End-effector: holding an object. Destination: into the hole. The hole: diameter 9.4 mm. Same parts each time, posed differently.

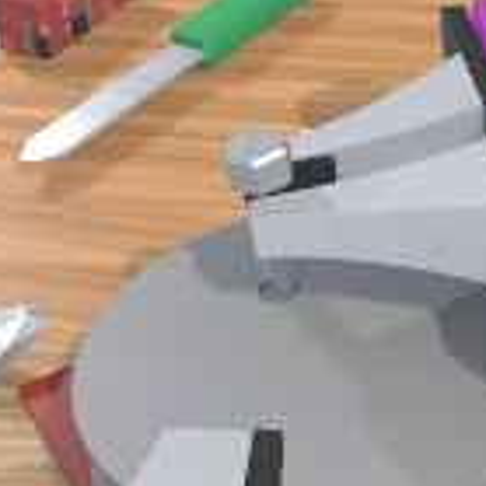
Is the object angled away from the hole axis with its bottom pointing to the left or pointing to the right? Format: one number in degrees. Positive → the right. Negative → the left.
+4.4
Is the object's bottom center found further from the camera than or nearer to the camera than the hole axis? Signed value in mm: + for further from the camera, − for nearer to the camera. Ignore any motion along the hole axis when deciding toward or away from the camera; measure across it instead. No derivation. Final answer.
0

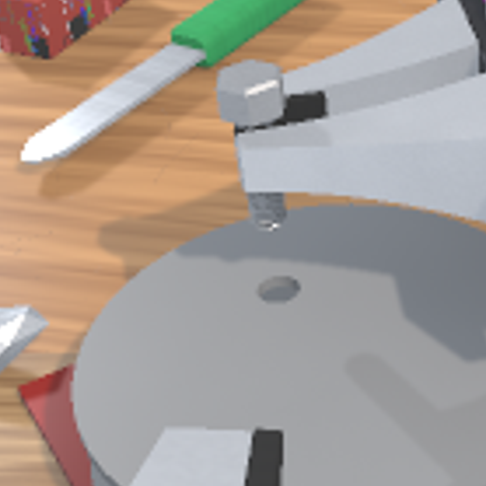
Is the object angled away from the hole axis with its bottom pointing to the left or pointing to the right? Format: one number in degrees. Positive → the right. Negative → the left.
0.0
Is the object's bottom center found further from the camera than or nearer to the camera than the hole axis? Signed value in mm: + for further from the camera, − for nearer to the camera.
+1

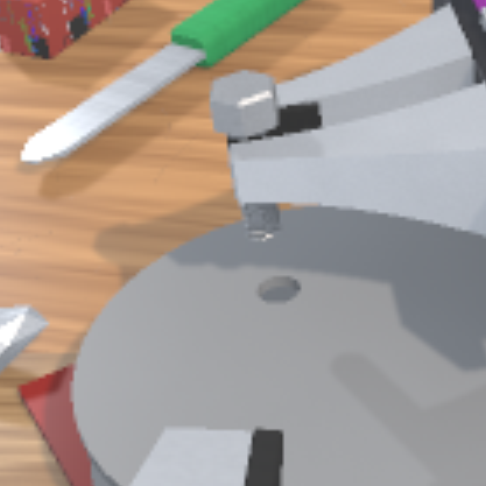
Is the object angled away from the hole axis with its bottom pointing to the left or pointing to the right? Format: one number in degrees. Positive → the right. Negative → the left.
0.0
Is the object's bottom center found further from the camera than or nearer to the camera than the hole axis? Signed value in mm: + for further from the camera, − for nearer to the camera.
0

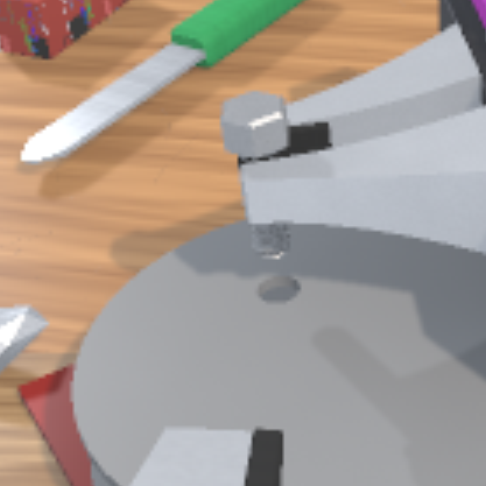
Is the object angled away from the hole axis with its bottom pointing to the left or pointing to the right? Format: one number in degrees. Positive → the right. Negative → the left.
0.0
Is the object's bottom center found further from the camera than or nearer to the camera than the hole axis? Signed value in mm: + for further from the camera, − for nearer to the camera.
0

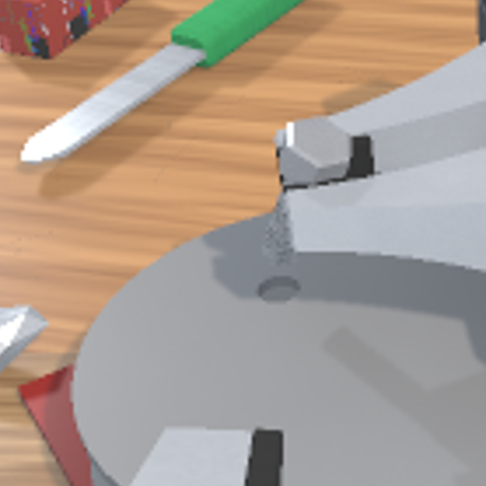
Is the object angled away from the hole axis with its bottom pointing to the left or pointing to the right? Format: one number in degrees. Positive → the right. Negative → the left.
-18.5
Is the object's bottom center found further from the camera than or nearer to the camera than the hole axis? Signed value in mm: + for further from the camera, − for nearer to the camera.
-1

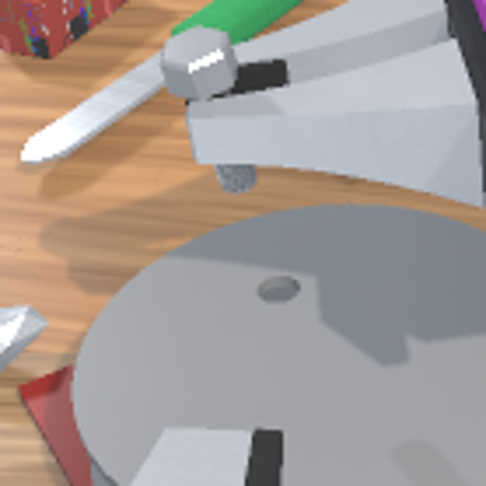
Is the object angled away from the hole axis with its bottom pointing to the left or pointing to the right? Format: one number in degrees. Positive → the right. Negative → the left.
+7.6
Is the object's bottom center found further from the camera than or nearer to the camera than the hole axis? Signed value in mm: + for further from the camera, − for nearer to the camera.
-1

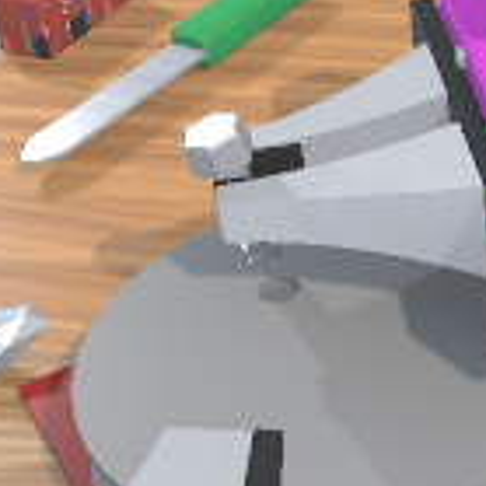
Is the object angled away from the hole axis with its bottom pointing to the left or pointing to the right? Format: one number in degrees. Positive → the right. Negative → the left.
+13.3
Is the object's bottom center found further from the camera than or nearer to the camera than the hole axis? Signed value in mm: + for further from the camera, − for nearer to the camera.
+6
